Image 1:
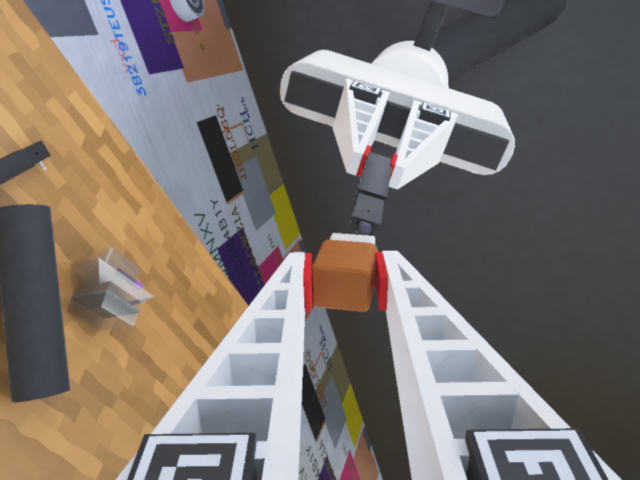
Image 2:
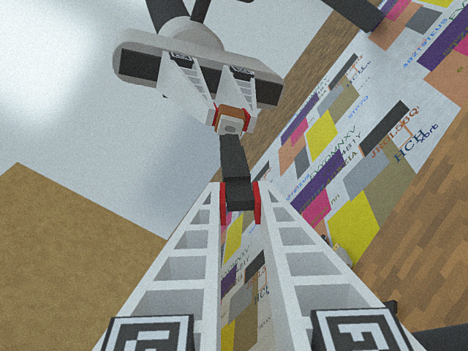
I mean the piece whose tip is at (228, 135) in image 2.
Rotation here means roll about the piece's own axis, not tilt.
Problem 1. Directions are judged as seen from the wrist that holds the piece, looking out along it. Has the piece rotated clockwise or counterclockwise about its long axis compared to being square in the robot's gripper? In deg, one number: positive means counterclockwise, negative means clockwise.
0
